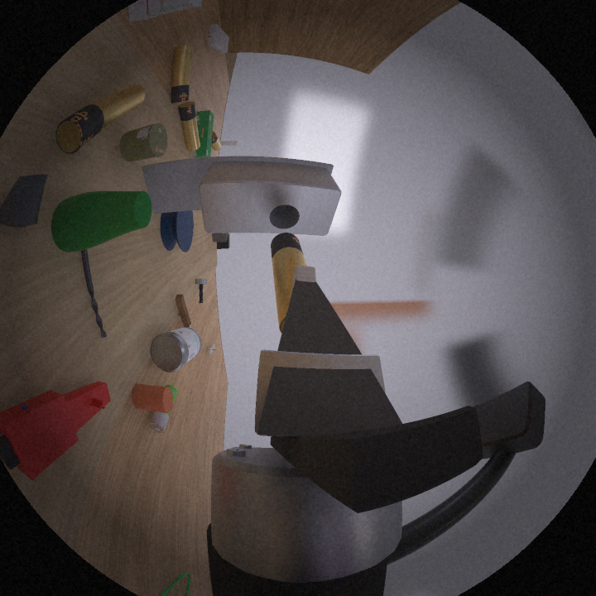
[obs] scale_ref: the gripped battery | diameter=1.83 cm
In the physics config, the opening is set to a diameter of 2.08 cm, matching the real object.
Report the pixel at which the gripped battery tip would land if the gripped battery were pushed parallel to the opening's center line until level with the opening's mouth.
(282, 224)
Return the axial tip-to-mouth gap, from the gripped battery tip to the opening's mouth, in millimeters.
22
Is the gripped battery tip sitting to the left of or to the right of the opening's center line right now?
left
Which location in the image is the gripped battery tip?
(285, 245)
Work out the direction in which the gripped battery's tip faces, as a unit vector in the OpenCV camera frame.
[-0.15, -0.69, 0.71]
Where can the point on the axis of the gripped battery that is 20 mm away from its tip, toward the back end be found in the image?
(288, 262)
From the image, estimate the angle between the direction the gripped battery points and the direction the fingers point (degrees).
12
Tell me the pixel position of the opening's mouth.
(284, 217)
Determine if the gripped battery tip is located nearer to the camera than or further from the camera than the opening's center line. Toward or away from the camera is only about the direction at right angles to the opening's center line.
further
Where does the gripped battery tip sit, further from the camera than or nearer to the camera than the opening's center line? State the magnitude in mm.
6 mm further
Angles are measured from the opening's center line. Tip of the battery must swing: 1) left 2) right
2
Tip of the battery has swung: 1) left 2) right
1
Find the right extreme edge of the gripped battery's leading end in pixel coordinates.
(299, 243)
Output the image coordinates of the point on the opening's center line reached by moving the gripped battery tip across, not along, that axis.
(287, 237)
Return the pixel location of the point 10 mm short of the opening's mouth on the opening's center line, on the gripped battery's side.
(285, 225)
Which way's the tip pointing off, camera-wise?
Away from the camera.
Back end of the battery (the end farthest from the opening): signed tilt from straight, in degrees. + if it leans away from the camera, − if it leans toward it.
-12°
